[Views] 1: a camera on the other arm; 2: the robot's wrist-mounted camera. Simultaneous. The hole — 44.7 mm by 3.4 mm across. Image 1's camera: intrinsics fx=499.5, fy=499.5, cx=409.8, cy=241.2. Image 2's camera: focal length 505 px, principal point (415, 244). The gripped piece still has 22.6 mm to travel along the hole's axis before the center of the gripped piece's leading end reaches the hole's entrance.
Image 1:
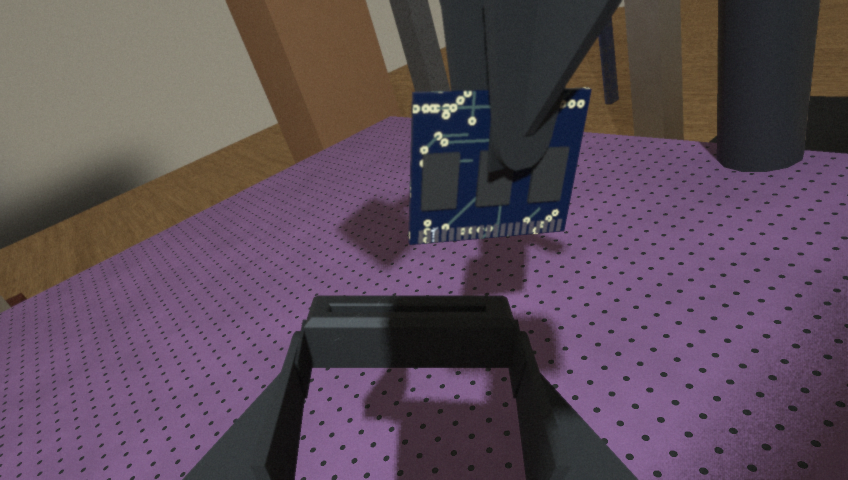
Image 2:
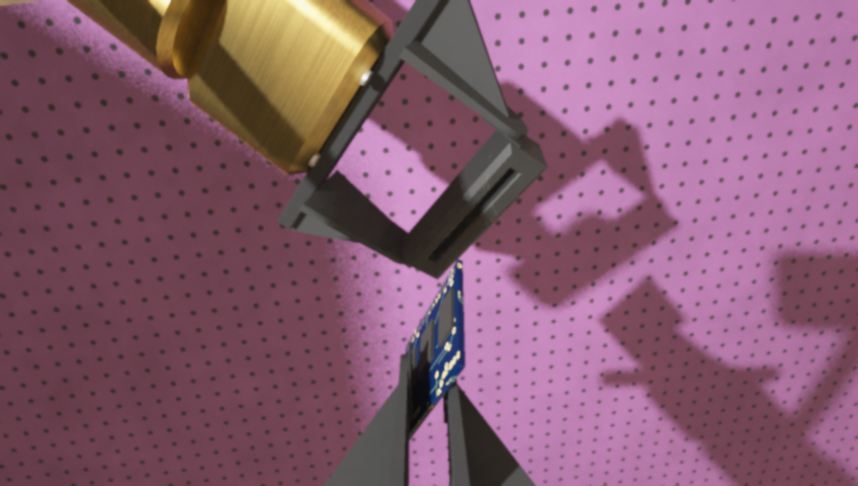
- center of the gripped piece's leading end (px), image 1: (488, 237)
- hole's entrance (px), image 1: (408, 307)
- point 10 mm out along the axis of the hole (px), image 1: (408, 277)
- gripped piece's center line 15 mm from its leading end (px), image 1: (494, 183)
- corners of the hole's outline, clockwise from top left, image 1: (330, 304), (486, 304), (487, 311), (328, 311)
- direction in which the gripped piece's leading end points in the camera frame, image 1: [-0.02, 0.88, 0.48]
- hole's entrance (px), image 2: (469, 219)
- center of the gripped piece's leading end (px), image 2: (432, 305)
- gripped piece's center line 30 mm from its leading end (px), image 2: (428, 386)
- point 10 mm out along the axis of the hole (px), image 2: (472, 239)
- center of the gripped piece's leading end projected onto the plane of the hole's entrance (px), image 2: (430, 258)
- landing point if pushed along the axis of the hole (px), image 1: (483, 309)

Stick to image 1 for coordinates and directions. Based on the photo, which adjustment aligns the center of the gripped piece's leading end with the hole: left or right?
left

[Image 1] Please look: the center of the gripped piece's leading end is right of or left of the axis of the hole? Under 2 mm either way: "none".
right

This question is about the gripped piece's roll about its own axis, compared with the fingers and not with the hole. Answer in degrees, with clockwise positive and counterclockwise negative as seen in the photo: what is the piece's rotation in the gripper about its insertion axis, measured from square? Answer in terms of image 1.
+23°

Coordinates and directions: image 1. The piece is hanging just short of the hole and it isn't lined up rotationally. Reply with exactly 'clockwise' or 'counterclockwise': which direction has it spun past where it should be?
counterclockwise

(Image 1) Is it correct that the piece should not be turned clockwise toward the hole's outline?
No

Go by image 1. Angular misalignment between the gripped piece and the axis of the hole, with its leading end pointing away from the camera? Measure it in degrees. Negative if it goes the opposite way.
3

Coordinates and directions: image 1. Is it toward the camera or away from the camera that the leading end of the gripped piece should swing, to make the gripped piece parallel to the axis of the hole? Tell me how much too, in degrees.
toward, 3°

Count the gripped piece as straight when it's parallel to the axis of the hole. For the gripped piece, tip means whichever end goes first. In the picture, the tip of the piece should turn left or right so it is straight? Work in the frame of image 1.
right

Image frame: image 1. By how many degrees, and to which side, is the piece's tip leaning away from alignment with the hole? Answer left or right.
2 degrees, left

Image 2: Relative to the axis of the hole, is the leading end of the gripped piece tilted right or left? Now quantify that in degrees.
right, 3°

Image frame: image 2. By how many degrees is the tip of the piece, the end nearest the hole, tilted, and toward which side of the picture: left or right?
3° to the right

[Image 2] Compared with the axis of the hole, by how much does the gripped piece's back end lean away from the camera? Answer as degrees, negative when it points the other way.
-1

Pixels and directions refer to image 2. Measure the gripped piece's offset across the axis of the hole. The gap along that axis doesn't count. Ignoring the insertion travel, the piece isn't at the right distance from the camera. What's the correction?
Bring it closer to the camera.
